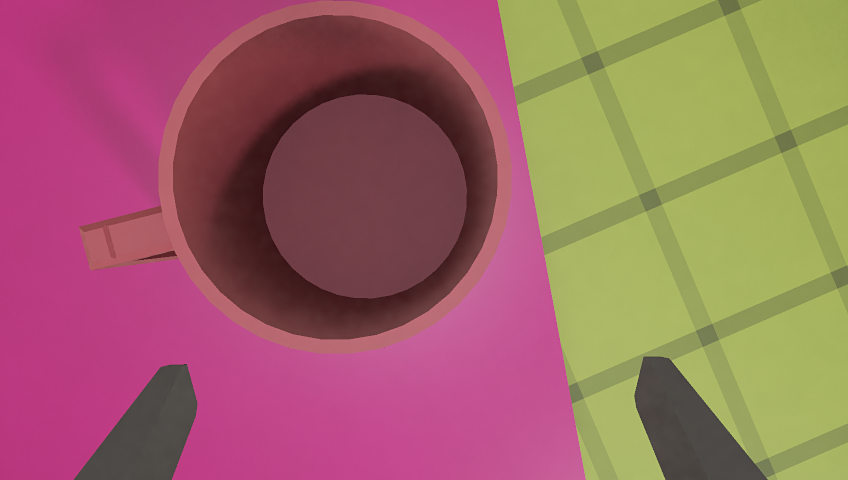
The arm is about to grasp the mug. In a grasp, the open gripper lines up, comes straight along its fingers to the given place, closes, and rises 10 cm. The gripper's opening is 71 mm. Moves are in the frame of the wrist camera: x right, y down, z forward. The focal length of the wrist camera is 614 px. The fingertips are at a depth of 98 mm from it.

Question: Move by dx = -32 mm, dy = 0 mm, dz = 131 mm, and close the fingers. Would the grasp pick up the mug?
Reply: No.

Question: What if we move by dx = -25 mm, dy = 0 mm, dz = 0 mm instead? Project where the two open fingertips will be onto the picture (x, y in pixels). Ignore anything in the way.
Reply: (35, 384) and (482, 376)

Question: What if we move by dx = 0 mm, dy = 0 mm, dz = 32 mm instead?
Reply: (250, 348) and (585, 342)

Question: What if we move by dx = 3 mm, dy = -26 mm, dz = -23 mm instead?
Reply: (145, 211) and (731, 203)

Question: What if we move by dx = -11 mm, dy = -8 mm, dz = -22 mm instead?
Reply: (35, 363) and (609, 353)
